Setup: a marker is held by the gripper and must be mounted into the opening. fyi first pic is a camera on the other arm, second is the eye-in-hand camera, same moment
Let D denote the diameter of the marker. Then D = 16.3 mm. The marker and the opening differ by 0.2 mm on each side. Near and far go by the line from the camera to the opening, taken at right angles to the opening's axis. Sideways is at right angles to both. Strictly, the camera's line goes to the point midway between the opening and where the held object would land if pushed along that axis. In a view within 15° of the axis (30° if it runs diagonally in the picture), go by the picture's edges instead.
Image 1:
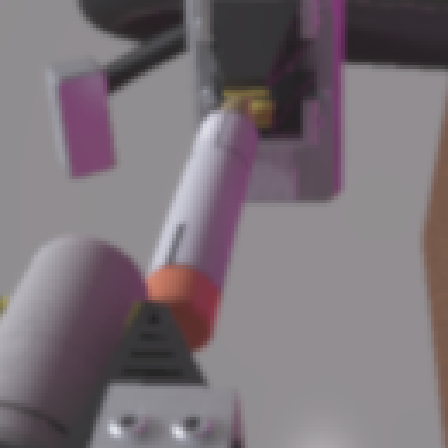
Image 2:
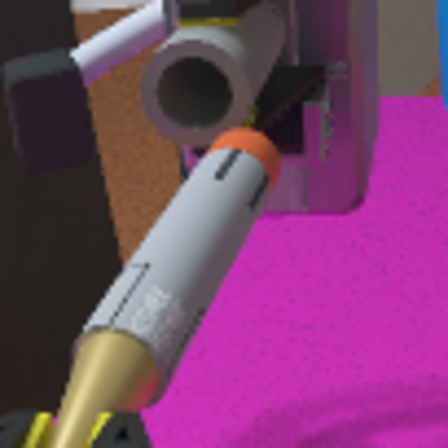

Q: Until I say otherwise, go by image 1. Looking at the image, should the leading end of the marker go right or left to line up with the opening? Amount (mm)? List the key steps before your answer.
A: Leading end at [173, 329], opening at [89, 289]
Gap along the axis ≈ 1.4 mm
Pushed straight in, it lands at [171, 333]
Its miss has a component of 92.9 px right
Scale that way ≈ 5.09 px/mm
Offset = 92.9 / 5.09 = 18.3 mm
=> 18.3 mm left
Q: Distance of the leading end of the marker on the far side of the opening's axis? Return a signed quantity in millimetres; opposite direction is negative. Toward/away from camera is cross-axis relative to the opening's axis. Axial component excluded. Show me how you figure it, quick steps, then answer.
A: Image 1: leading end at [173, 329], opening at [89, 289]
Image 2: leading end at [246, 161], opening at [194, 94]
Let g be the gap along the axis, d the offset away from image 1's camera, and s the offset to the right in image 1
s ≈ 18.3 mm
In image 1 it looks -0.2 mm out along the axis: 0.65 g - 0.76 d + 0.07 s = -0.2
In image 2 it looks 17.8 mm across the axis (right is positive): 0.45 d + 0.9 s = 17.8
Solving: g = 1.2 mm, d = 3.0 mm
=> 3.0
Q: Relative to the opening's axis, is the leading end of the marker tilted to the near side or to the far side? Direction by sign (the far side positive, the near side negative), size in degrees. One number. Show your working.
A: Leading end at [173, 329]
50 mm back along its center line: [213, 187]
If it were straight, that would be at [209, 203]
The difference has a component of 17.4 px to the near side
At about 3.45 px/mm, that's 17.4 / 3.45 = 5.0 mm
Its rear end leans asin(5.0 / 50) = 6° that way, so its leading end points to the far side
=> 6
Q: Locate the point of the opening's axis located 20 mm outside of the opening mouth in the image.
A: [113, 234]
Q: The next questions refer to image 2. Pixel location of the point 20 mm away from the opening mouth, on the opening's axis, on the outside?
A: [170, 128]
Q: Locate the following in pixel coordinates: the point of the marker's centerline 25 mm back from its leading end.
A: [212, 216]
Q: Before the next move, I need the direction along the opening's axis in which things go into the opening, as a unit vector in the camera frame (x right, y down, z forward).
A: [-0.01, -0.52, 0.85]
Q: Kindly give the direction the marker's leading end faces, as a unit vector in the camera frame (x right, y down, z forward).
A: [0.09, -0.54, 0.83]
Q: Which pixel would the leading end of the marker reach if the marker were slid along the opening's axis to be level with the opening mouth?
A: [247, 159]
